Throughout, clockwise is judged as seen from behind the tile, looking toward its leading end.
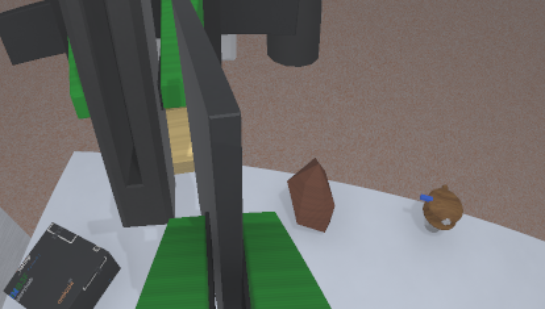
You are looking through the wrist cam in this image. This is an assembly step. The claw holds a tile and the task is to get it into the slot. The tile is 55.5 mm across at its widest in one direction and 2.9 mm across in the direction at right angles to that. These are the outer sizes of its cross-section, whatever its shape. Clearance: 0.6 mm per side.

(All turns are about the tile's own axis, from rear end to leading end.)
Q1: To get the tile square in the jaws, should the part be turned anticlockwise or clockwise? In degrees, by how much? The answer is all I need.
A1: 0 deg
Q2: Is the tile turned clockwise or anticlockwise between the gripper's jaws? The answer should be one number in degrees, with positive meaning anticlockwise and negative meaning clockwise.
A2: 0
